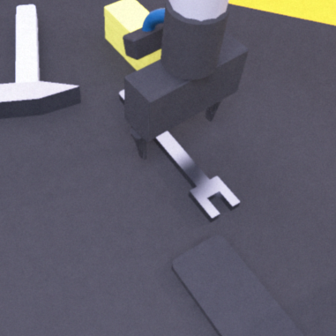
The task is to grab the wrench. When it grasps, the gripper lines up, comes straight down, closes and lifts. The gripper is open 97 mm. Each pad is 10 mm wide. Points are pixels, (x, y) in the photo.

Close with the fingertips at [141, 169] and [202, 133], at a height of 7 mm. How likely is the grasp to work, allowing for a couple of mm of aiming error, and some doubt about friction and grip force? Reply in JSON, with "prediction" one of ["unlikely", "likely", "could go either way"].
{"prediction": "likely"}
